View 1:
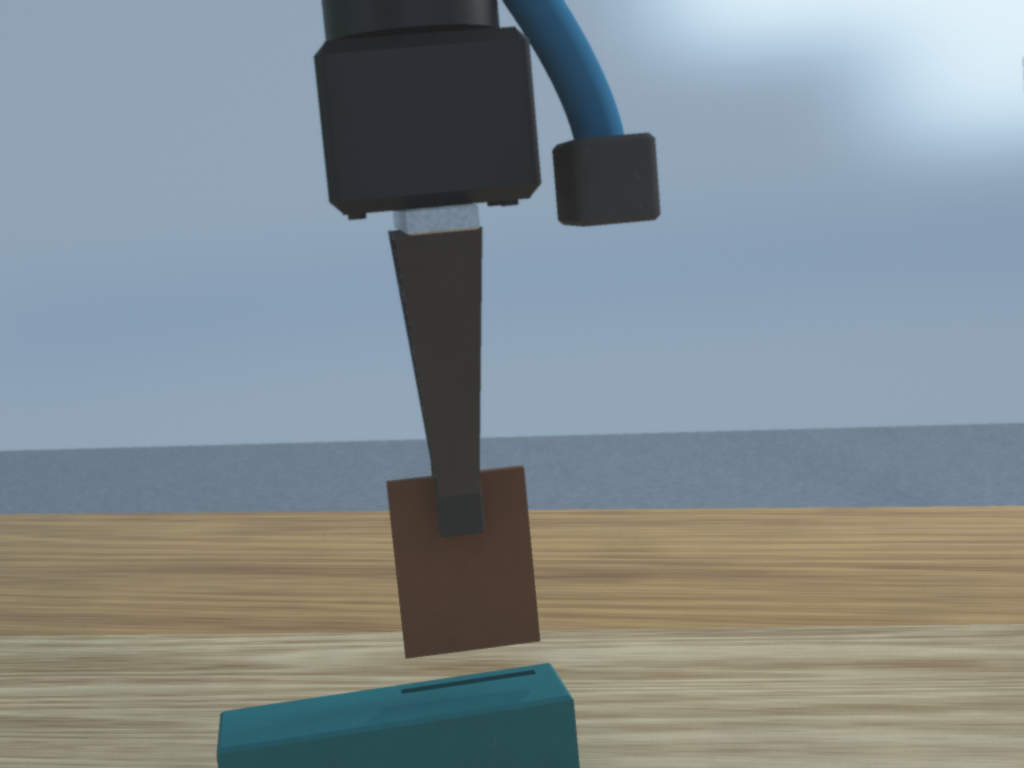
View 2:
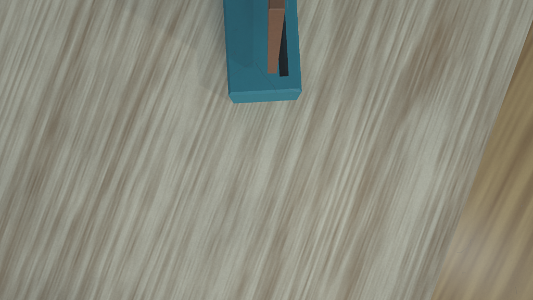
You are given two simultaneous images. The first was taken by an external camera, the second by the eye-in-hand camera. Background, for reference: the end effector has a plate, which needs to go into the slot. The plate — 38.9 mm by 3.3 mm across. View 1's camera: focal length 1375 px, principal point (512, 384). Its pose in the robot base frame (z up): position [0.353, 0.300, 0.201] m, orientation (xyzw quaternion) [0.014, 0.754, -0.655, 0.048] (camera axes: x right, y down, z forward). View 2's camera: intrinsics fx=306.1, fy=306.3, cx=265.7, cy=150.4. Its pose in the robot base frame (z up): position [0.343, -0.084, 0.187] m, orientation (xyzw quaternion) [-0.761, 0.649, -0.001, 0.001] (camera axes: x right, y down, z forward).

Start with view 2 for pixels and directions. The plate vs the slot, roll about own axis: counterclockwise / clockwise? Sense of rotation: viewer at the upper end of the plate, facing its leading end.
Clockwise
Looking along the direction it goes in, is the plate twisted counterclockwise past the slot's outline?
No.
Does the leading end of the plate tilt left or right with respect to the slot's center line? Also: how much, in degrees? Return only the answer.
0°
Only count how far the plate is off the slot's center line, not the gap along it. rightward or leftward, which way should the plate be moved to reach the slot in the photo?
rightward
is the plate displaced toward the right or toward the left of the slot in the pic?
toward the left
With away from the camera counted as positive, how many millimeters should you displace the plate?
2 mm
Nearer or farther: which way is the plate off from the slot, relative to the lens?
Nearer
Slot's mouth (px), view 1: (468, 681)
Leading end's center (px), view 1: (472, 648)
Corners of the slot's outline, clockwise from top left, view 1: (400, 689), (533, 669), (536, 673), (401, 694)
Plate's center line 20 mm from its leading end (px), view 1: (465, 581)
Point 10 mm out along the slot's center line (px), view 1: (465, 648)
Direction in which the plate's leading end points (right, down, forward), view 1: [0.09, 0.99, 0.14]
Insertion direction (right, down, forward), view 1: [0.09, 0.99, 0.14]
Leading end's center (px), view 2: (272, 21)
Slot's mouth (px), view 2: (281, 28)
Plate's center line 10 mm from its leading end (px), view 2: (272, 9)
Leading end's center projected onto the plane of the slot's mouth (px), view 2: (271, 33)
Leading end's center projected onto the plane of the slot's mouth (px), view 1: (476, 685)
